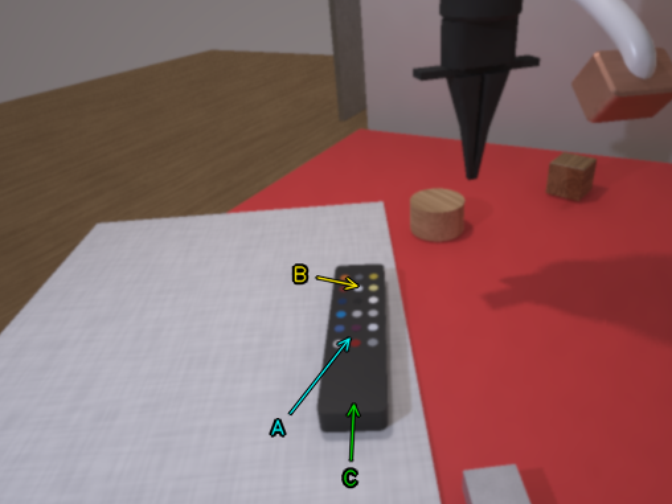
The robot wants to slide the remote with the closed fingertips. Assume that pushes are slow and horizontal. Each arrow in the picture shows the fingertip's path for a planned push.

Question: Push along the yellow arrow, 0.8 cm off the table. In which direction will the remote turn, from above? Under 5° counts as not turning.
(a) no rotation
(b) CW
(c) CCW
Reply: b

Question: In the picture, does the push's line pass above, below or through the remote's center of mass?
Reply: Above it

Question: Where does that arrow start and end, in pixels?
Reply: From (317, 277) to (356, 285)
